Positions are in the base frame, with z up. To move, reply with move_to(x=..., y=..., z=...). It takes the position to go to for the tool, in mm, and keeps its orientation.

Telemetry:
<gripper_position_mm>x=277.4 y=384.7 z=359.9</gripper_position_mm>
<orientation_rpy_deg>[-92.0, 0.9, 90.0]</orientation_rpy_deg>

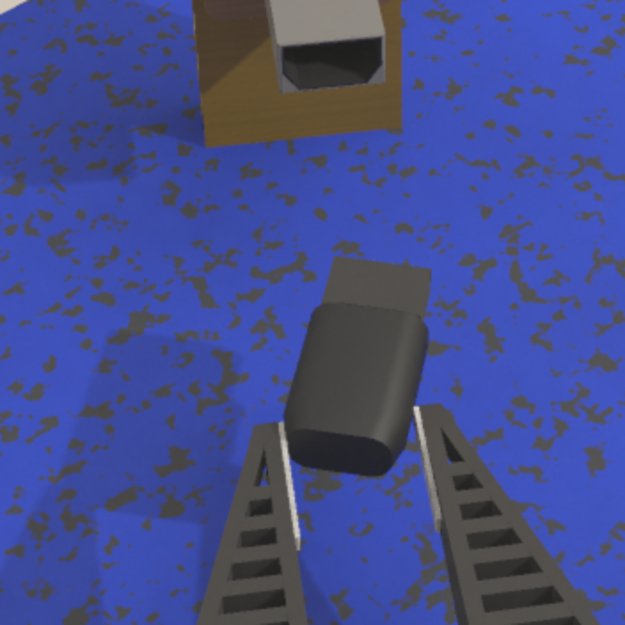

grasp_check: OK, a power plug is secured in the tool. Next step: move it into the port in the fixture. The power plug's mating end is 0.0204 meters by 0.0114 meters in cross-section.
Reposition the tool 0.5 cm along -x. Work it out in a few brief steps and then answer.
Now at x=277.4 y=384.7 z=359.9
Move by x=-5.0 y=0.0 z=0.0
x: 277.4 - 5.0 = 272.4
y: 384.7 + 0.0 = 384.7
z: 359.9 + 0.0 = 359.9
=> move_to(x=272.4, y=384.7, z=359.9)
